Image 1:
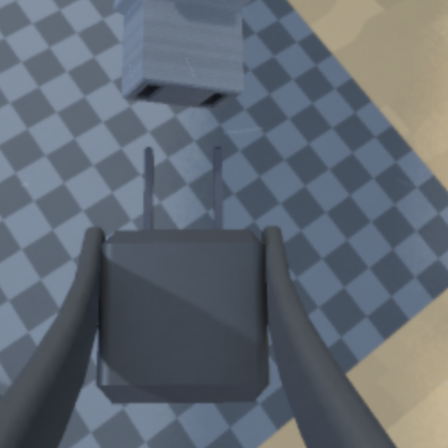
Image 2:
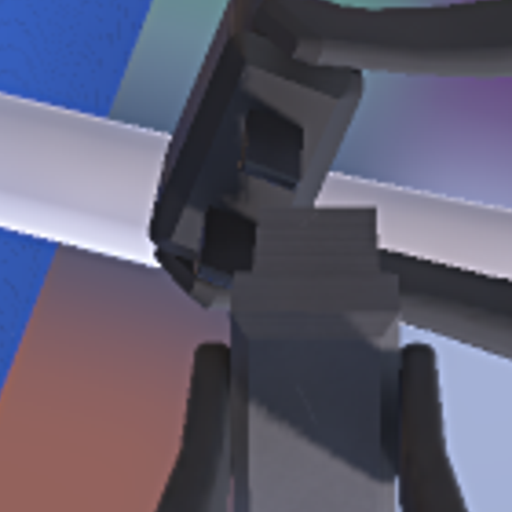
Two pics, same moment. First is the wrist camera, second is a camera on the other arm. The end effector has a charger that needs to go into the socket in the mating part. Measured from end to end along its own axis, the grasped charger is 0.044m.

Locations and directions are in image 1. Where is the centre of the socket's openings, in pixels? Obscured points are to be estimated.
[182, 96]
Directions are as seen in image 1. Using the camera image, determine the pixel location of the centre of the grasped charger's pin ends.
[183, 151]
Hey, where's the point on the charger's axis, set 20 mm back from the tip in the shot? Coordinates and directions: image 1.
[183, 260]
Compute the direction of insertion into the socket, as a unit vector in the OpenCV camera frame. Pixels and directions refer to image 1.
[-0.01, -0.93, 0.37]
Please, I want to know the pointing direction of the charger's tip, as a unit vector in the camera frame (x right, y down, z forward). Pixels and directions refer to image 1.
[-0.01, -0.93, 0.37]
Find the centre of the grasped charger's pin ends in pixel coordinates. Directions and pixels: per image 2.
[247, 230]
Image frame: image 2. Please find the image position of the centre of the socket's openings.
[317, 293]
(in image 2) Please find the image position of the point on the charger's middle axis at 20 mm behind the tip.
[255, 155]
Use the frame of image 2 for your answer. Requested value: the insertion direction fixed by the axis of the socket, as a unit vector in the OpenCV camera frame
[0.01, 0.28, -0.96]
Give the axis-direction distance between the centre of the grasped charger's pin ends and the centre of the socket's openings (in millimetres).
8
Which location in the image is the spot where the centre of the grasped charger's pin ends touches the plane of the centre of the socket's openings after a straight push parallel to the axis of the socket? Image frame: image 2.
[243, 264]
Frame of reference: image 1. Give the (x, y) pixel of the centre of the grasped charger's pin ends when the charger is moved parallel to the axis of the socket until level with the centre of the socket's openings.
[183, 109]
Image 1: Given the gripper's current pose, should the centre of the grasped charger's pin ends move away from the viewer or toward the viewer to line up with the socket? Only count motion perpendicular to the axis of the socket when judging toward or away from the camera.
toward
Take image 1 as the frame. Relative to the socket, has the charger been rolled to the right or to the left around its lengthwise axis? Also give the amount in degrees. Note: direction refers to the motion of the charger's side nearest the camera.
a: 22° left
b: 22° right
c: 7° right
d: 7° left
a
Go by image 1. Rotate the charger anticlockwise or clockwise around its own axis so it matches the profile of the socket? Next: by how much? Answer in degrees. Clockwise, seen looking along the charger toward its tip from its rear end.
22° clockwise
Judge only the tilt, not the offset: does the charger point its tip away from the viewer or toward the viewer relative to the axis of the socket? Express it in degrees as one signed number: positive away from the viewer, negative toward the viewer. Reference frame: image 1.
0
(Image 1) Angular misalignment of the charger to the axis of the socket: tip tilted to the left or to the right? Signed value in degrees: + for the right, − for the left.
0
